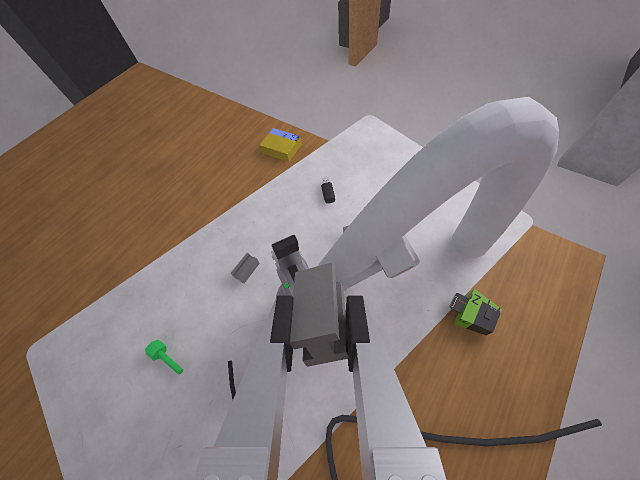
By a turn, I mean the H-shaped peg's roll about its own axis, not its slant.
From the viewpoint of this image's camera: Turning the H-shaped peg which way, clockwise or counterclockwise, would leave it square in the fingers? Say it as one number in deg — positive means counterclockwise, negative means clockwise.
-20.0

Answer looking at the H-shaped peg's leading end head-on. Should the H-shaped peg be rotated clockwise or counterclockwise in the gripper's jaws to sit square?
Counterclockwise

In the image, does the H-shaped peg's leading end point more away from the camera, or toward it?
Away

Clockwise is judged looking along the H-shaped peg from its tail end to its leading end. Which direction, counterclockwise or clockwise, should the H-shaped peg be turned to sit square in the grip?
Clockwise
